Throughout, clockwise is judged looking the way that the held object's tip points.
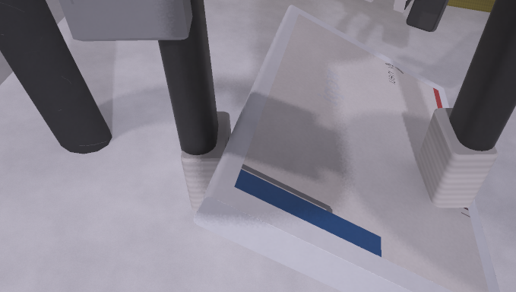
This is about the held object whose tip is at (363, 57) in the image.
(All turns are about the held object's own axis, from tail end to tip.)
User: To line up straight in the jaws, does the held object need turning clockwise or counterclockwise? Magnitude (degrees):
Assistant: 25.7 degrees counterclockwise

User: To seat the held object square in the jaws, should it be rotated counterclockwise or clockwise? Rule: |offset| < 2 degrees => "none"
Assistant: Counterclockwise
